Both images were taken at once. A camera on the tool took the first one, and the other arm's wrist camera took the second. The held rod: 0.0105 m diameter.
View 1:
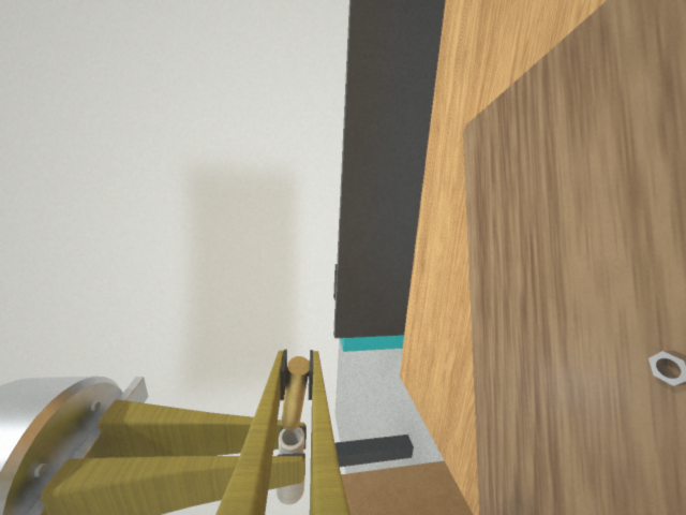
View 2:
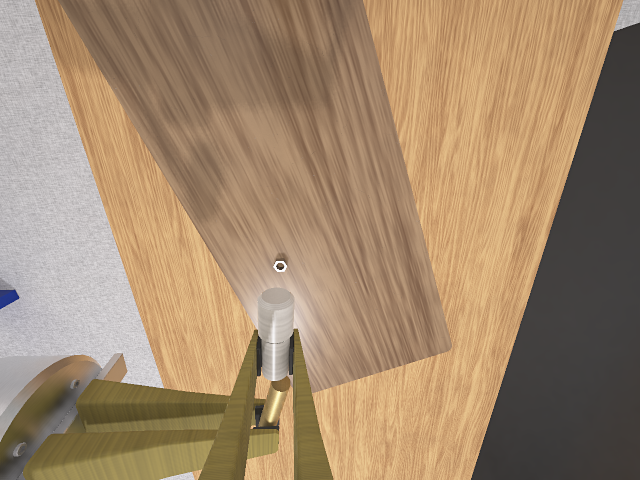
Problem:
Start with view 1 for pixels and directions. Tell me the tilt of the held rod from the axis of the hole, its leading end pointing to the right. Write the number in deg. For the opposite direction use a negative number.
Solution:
-4

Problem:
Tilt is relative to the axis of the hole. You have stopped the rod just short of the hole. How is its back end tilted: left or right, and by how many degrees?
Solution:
Right, 4°

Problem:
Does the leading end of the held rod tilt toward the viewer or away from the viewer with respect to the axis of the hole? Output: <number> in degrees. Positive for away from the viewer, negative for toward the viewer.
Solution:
+11

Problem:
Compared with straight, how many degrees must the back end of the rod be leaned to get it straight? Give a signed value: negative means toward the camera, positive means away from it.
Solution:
+11°

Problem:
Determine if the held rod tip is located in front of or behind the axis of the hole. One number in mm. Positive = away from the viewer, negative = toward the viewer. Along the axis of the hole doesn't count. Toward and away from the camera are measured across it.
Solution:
+3.1

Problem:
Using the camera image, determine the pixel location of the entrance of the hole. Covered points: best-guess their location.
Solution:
[291, 436]

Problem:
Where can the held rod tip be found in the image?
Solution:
[290, 420]

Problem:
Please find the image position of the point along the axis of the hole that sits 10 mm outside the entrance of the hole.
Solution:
[292, 423]

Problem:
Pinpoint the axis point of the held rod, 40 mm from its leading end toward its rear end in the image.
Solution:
[297, 375]

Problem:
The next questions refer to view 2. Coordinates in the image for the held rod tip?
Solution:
[281, 382]

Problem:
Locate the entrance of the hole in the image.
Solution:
[275, 369]

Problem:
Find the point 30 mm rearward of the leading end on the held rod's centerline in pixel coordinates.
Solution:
[270, 415]

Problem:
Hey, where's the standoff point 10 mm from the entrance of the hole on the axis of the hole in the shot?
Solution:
[275, 383]

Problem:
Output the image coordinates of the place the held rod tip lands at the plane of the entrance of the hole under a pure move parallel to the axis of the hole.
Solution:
[281, 371]

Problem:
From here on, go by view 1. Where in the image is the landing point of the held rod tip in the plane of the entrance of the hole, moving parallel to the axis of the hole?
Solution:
[290, 431]
